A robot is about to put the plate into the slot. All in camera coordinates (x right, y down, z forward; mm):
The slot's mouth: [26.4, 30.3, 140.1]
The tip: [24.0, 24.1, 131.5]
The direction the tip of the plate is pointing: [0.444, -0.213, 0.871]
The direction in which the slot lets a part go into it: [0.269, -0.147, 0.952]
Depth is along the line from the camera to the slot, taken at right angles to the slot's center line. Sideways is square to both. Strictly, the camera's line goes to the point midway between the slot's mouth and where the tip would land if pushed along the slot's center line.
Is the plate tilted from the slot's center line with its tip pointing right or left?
Right
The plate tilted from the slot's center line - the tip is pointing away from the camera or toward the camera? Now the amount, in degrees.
Toward, 7 degrees
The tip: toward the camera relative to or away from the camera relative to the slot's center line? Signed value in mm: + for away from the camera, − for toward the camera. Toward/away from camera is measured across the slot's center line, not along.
-7.2
